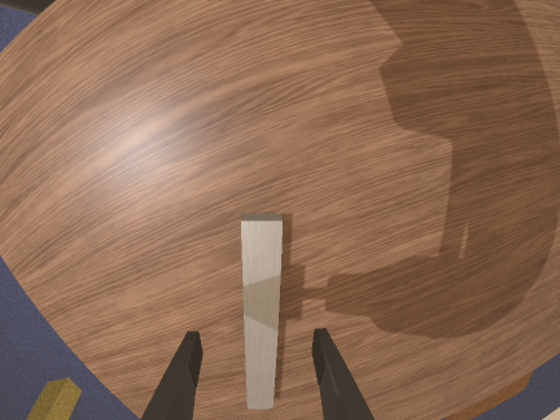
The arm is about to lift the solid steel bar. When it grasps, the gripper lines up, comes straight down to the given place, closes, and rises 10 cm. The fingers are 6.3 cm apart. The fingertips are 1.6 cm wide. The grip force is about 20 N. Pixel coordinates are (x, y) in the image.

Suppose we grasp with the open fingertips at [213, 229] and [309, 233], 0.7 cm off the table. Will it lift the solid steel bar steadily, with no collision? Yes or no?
No
